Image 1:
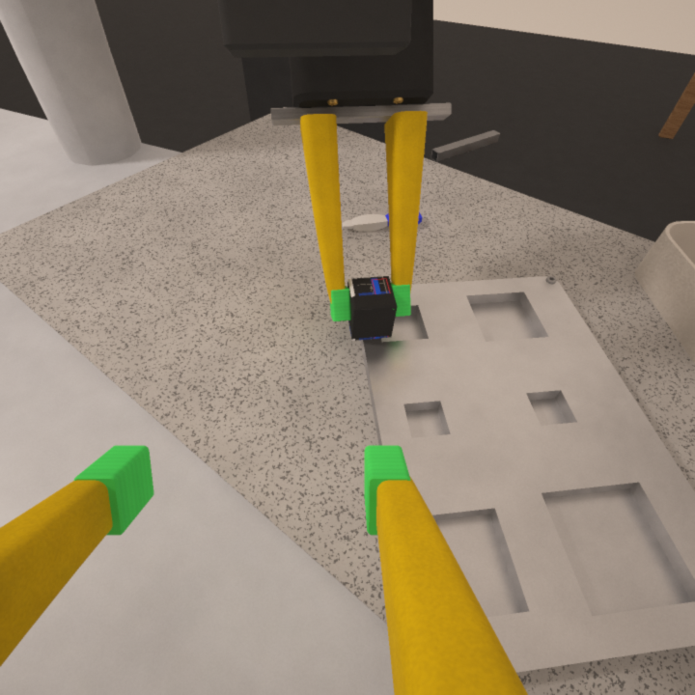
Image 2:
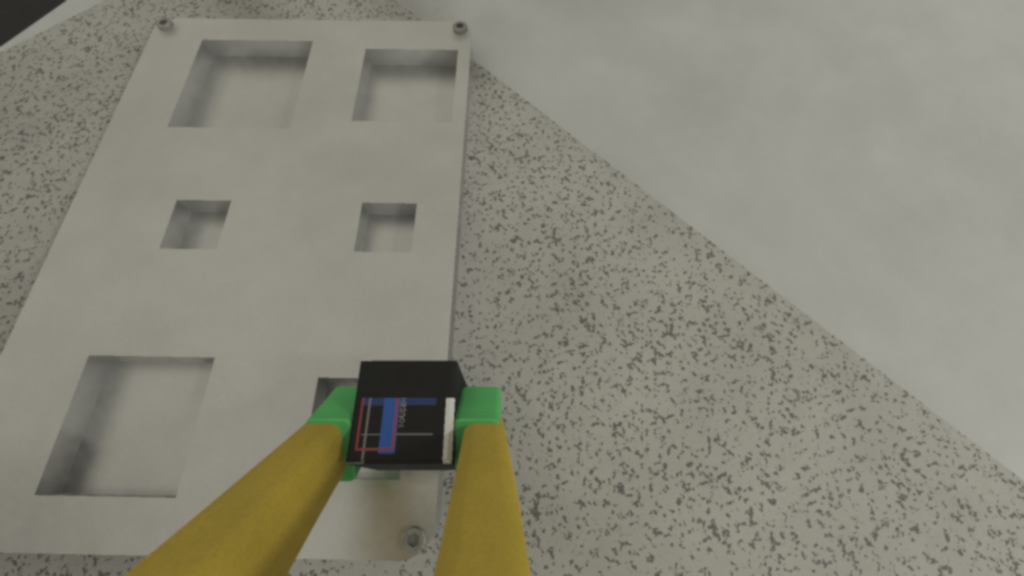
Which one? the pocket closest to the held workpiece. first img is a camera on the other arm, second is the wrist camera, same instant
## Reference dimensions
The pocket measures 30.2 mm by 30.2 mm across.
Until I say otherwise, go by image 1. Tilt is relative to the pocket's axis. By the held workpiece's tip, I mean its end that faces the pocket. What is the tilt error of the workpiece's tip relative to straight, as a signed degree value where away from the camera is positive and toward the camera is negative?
+3°
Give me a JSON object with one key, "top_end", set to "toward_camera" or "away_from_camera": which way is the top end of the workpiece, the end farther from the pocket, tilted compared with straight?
{"top_end": "toward_camera"}
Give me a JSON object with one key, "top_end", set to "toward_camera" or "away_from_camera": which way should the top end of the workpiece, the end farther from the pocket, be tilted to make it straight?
{"top_end": "away_from_camera"}
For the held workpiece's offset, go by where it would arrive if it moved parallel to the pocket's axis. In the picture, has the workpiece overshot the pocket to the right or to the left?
It has overshot to the left.
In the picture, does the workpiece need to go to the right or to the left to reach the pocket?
It needs to go to the right.
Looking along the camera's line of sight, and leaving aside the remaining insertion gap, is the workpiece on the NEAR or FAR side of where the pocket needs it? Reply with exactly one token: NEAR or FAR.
NEAR
